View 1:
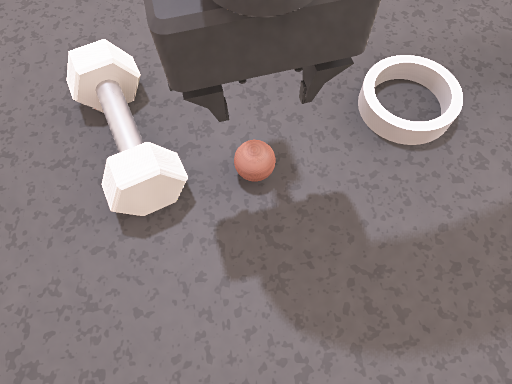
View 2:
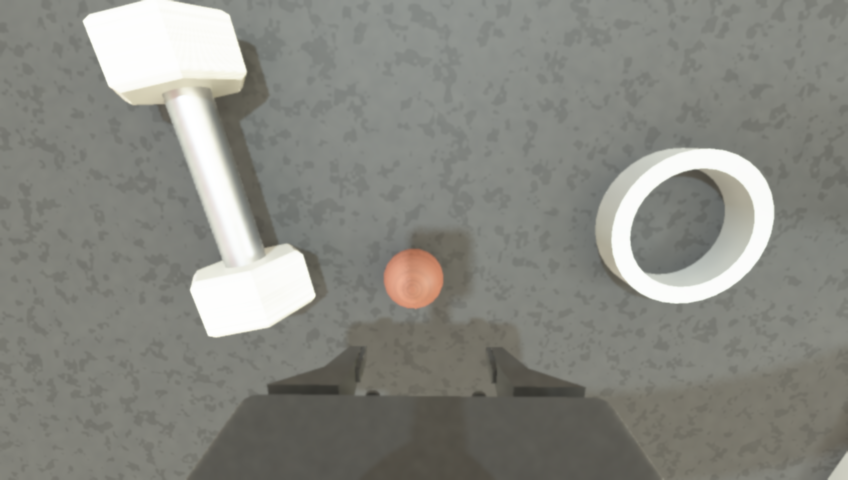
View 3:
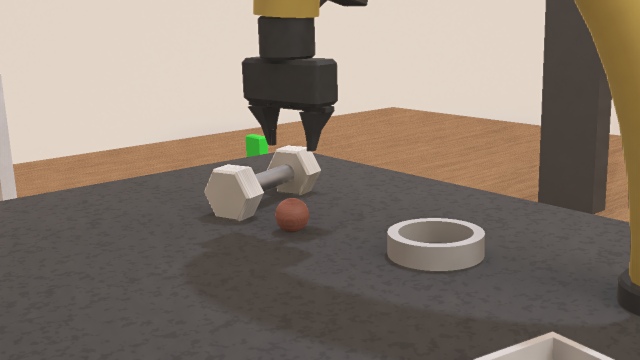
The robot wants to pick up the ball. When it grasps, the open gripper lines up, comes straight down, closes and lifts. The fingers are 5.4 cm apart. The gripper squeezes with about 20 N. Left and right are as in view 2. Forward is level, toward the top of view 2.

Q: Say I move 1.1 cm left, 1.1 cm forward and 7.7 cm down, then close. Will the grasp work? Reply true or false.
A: true

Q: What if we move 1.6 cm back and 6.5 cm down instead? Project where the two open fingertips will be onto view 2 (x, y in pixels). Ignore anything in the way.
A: (383, 317) and (469, 318)

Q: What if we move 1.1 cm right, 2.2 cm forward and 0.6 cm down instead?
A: (391, 301) and (509, 301)
